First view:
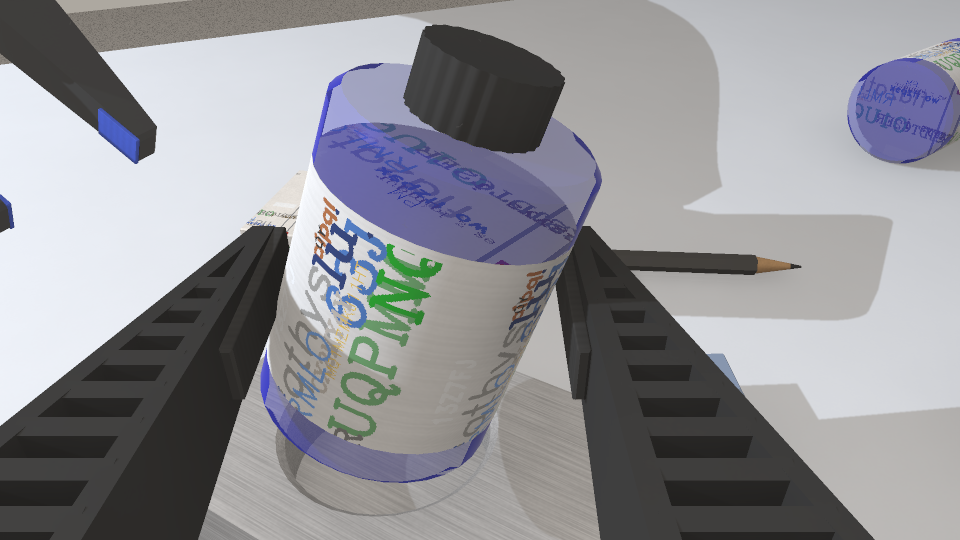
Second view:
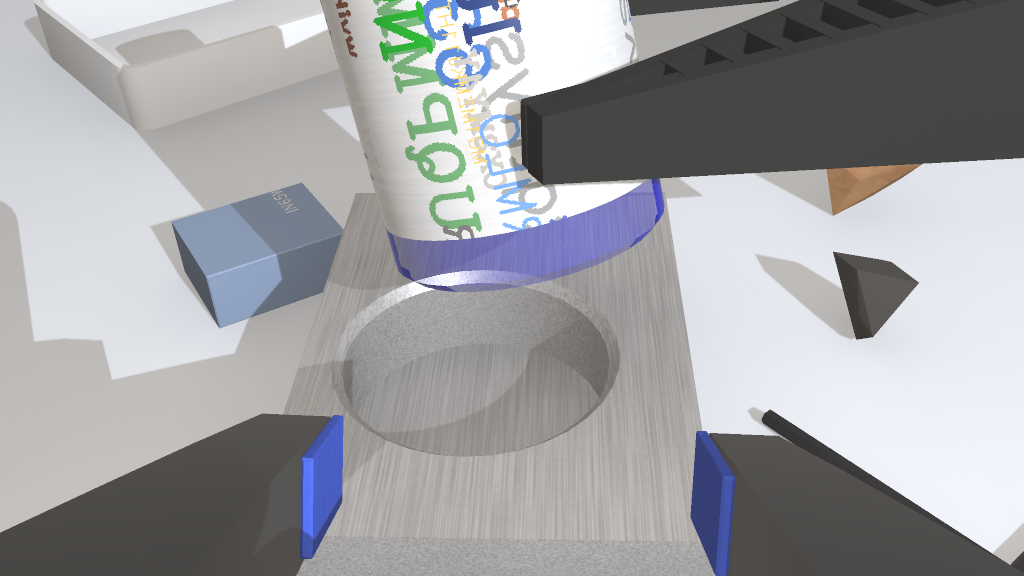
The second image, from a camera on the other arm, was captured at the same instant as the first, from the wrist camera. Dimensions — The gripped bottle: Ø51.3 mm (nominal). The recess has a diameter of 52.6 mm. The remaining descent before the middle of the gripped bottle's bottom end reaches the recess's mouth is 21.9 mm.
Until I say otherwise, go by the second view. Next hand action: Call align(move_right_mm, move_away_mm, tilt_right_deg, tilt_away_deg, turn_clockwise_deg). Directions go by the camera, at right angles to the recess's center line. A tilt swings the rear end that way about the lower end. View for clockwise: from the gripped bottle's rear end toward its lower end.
align(-11.6, -5.9, 11, -16, 0)
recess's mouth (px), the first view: x=388, y=423
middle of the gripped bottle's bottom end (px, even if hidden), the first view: x=376, y=397
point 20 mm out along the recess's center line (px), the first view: x=382, y=364
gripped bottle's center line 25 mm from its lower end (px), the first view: x=406, y=310
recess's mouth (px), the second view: x=475, y=352
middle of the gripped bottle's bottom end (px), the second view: x=531, y=240
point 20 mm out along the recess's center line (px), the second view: x=470, y=269
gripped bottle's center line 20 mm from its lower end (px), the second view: x=507, y=138
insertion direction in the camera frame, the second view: [0.03, 0.80, 0.60]
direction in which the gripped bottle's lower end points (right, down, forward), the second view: [0.22, 0.91, 0.35]
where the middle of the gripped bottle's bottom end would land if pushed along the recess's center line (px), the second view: x=532, y=331
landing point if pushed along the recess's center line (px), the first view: x=383, y=463
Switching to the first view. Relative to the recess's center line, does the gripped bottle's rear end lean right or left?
right
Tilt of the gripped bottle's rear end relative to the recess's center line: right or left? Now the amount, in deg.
19 degrees right
